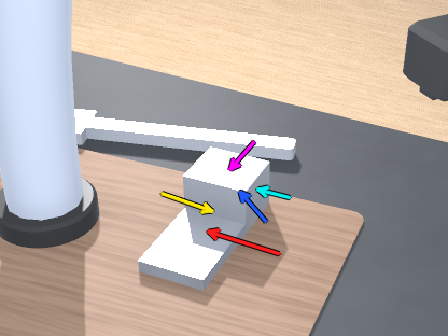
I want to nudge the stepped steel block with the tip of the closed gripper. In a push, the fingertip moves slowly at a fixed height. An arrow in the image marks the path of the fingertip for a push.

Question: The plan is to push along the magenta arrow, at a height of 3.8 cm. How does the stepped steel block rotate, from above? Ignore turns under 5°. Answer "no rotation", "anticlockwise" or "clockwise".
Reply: no rotation
